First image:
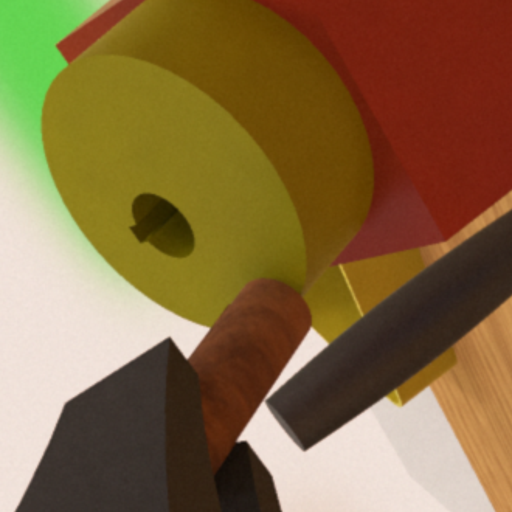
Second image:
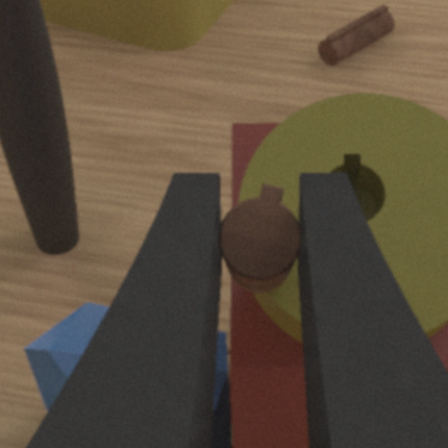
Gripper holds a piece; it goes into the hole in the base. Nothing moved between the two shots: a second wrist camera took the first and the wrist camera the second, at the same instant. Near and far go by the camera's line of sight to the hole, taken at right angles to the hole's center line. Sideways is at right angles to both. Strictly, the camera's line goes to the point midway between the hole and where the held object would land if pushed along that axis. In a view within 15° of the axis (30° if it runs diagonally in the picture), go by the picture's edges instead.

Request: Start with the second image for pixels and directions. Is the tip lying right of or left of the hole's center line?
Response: left
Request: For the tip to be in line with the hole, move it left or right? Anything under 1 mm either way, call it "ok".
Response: right
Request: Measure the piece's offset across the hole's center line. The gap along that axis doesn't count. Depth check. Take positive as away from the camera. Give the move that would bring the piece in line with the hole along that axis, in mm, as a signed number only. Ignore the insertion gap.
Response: +16.2
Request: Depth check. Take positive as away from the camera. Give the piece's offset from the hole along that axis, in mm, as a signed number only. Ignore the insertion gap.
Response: -16.2
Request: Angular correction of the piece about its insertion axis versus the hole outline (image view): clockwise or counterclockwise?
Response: counterclockwise
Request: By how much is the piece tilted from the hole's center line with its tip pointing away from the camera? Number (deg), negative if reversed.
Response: 10
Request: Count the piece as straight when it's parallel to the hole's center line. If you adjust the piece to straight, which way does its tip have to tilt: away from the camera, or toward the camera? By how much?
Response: Toward the camera, 10 degrees
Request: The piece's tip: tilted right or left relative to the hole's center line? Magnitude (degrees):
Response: left, 2°
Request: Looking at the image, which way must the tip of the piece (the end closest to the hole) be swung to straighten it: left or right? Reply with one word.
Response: right
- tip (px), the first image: (276, 309)
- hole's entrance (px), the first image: (163, 226)
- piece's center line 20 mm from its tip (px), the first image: (215, 395)
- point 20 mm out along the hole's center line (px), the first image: (81, 308)
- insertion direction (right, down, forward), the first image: [0.59, -0.69, 0.42]
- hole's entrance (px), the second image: (353, 193)
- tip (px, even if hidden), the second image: (259, 260)
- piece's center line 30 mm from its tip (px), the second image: (259, 243)
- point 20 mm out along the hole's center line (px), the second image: (365, 153)
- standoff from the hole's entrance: 1.1 mm
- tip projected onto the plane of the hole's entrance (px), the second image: (259, 262)
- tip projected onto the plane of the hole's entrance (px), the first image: (280, 304)
